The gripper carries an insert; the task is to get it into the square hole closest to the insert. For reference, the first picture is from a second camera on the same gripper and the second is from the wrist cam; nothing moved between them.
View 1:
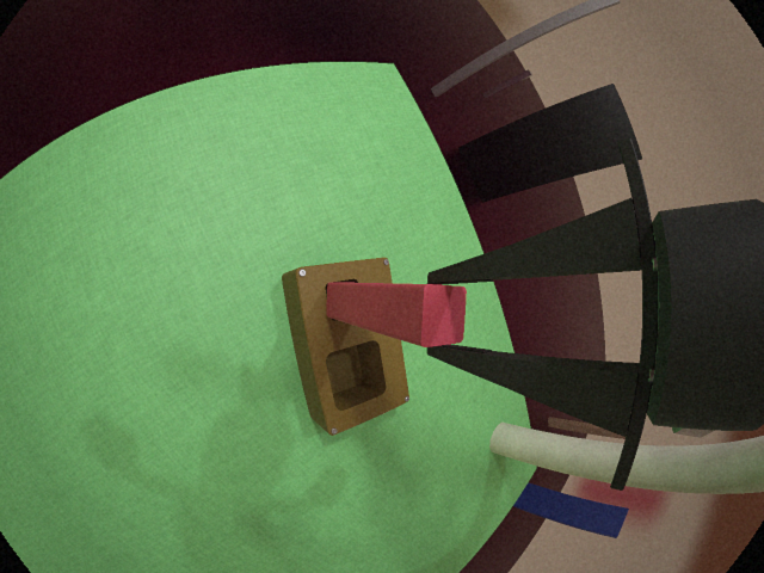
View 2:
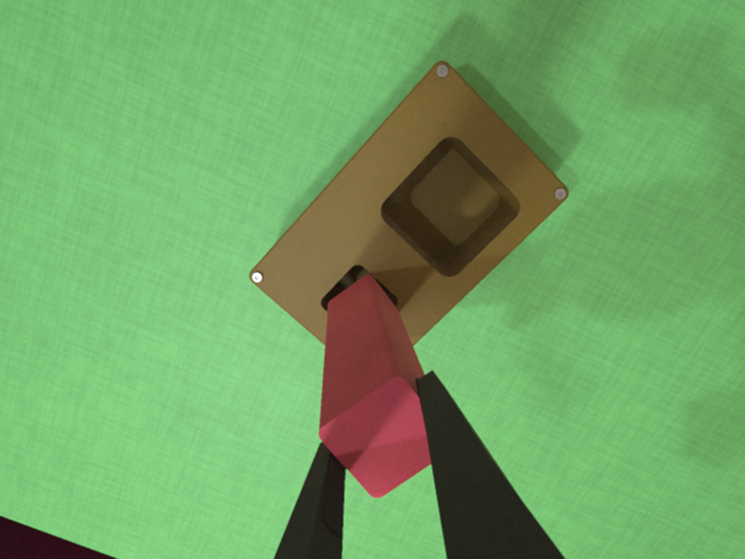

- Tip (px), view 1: (342, 300)
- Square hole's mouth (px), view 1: (344, 299)
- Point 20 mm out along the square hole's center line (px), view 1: (355, 298)
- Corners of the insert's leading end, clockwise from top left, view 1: (327, 281), (358, 283), (357, 317), (326, 317)
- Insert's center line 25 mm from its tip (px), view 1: (354, 301)
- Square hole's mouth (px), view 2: (359, 302)
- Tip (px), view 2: (363, 308)
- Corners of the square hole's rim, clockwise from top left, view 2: (357, 261), (401, 301), (360, 341), (317, 303)
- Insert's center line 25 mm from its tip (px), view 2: (366, 322)
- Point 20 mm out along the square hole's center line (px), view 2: (356, 313)
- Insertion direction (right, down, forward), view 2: [0.03, -0.24, 0.97]
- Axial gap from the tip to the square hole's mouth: 4 mm
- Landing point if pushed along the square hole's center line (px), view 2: (363, 306)
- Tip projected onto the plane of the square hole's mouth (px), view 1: (341, 300)
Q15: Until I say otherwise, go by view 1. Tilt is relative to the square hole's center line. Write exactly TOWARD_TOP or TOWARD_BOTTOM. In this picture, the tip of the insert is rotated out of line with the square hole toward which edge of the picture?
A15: TOWARD_TOP
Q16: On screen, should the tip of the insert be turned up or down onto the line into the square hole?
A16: down
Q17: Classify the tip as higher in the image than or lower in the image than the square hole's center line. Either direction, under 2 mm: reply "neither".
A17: neither
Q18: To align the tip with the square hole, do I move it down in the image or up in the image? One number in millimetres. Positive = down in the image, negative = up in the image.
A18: 0
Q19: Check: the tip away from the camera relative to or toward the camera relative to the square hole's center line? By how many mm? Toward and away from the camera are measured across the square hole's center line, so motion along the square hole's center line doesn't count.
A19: Toward, 4 mm
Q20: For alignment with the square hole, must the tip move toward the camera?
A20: No
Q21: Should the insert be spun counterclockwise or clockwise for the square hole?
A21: Counterclockwise
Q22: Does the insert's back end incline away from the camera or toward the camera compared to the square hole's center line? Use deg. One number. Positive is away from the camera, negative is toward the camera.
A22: -4
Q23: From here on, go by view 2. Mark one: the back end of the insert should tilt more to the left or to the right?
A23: left
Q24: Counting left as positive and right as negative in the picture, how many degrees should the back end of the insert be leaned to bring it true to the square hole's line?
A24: 6°
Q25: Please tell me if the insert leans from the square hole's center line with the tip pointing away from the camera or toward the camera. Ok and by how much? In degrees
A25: Away, 1°
